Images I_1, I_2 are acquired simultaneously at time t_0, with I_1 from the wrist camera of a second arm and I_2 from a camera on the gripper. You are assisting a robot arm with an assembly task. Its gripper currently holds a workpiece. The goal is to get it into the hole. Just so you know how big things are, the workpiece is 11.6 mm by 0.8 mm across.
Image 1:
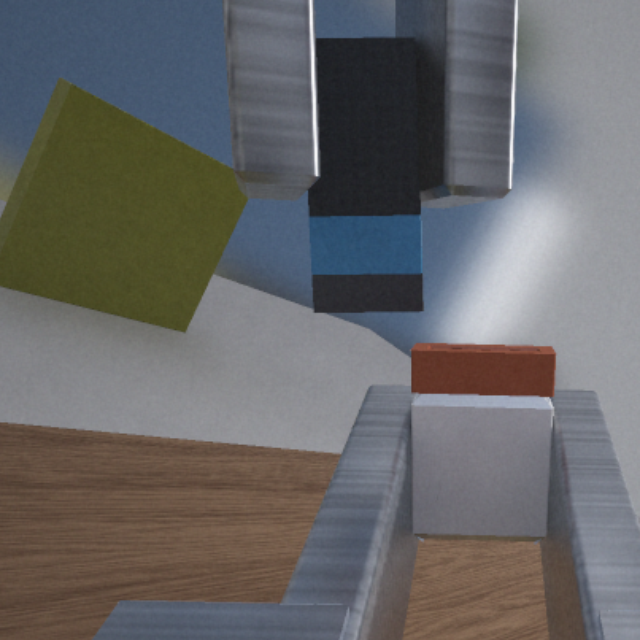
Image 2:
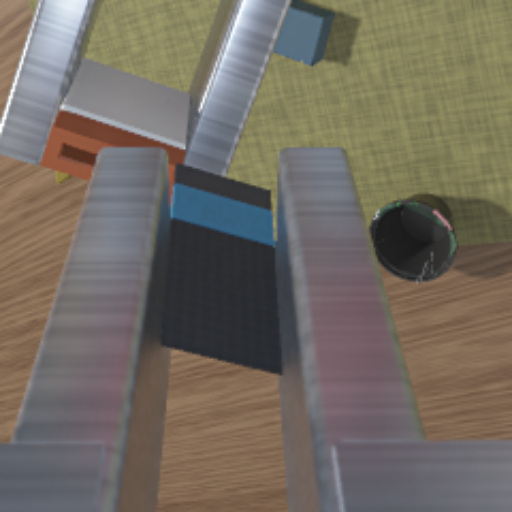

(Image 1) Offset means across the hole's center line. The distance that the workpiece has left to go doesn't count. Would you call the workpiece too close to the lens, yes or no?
Yes

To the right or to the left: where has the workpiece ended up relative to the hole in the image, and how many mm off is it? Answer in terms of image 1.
To the left, 12.8 mm

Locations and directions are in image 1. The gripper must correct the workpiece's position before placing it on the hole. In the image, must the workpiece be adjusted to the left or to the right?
To the right

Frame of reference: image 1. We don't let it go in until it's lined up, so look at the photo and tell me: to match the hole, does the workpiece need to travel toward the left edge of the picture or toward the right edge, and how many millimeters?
Toward the right edge, 12.8 mm

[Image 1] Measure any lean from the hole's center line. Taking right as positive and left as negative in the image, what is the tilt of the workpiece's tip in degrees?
2°

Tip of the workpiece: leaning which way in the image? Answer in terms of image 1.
Right

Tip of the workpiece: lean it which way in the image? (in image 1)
Left

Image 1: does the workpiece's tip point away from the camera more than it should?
no

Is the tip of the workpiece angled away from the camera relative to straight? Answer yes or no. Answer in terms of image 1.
no
